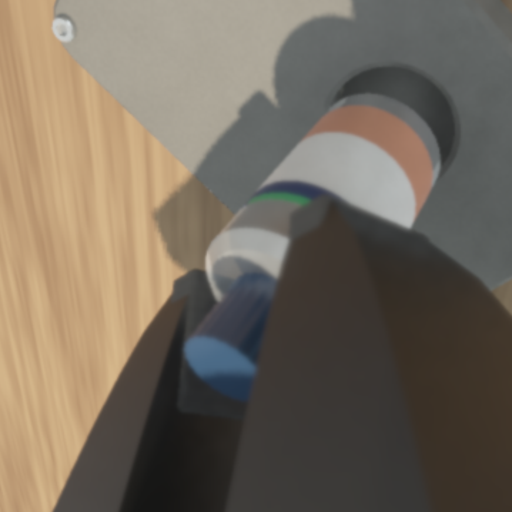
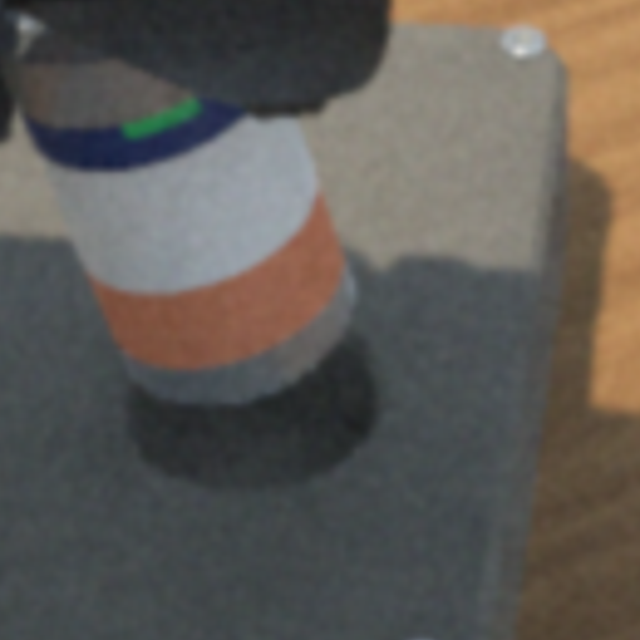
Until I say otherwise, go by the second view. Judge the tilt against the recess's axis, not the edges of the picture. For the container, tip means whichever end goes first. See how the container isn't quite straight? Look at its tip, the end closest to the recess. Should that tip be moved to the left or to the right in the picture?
Left
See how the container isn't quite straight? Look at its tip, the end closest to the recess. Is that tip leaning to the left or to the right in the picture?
Right
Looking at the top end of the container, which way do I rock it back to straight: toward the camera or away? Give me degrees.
Toward the camera, 3.6°
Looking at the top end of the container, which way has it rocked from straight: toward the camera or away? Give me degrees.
Away from the camera, 3.6°
